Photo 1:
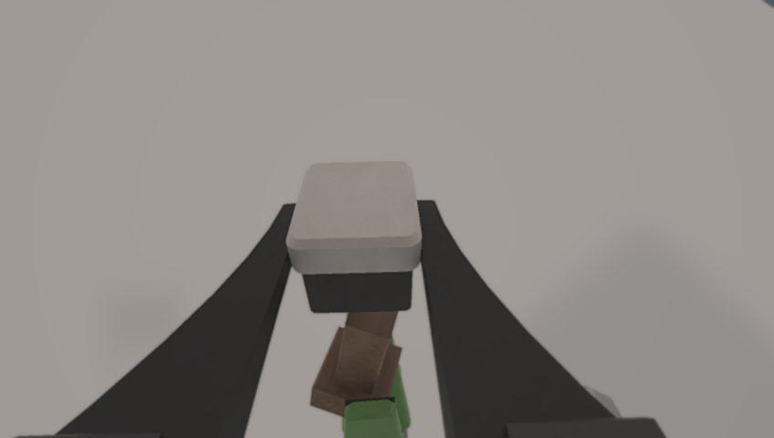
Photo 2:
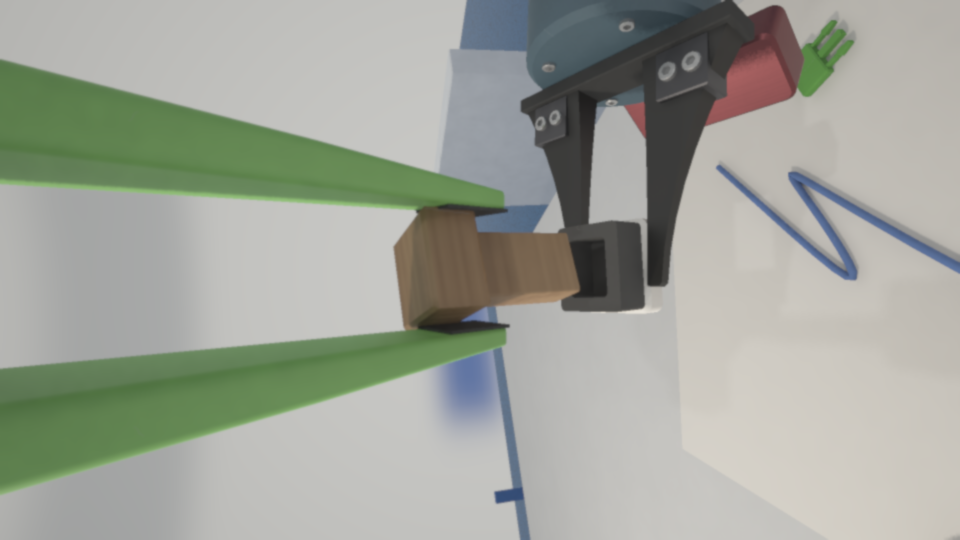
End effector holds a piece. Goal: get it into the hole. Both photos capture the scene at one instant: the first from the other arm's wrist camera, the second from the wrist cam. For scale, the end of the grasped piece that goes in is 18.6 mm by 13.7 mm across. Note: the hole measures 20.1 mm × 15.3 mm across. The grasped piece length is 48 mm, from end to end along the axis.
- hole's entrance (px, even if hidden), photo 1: (362, 267)
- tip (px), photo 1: (376, 307)
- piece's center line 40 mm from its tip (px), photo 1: (358, 374)
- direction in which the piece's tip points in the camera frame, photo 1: [0.18, -0.76, -0.63]
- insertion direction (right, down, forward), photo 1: [-0.02, -0.77, -0.64]
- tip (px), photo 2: (559, 268)
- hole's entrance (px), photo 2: (587, 268)
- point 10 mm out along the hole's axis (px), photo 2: (567, 268)
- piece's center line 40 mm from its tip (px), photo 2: (440, 271)
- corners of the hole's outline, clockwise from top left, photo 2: (568, 240), (604, 236), (607, 297), (571, 297)
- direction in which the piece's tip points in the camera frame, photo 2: [0.89, -0.03, 0.46]
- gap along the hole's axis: 17.3 mm
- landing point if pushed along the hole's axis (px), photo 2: (594, 267)
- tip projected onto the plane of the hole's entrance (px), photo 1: (373, 267)
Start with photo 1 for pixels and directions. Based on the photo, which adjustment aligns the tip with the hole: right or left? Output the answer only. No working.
left
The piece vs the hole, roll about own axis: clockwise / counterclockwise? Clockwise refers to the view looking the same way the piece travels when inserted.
counterclockwise
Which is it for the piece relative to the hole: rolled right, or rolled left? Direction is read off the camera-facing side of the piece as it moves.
left
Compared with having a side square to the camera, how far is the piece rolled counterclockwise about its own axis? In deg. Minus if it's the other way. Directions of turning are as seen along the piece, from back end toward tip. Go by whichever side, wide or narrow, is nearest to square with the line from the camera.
+4
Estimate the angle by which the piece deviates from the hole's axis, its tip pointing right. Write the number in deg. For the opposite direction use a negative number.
+11
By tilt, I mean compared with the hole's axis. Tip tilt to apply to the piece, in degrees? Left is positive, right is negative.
+11°
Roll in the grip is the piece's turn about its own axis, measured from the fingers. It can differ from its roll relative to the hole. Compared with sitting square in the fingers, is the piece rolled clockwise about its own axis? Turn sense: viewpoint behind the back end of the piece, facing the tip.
no
